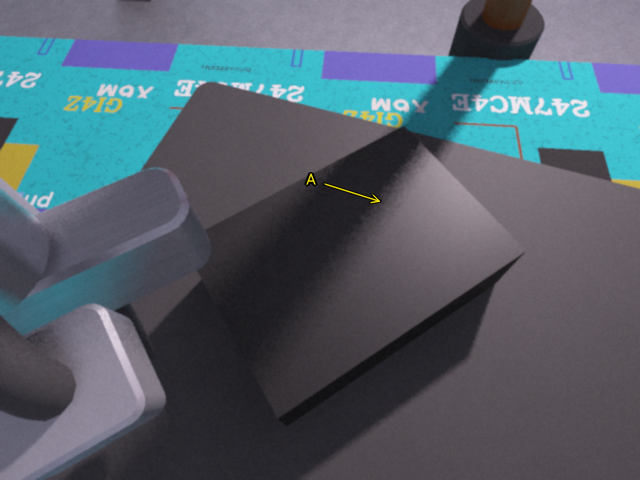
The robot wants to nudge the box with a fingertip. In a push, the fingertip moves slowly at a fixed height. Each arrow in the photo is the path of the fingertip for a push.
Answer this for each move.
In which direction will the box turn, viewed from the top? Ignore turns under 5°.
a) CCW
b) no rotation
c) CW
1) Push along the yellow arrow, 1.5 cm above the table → c
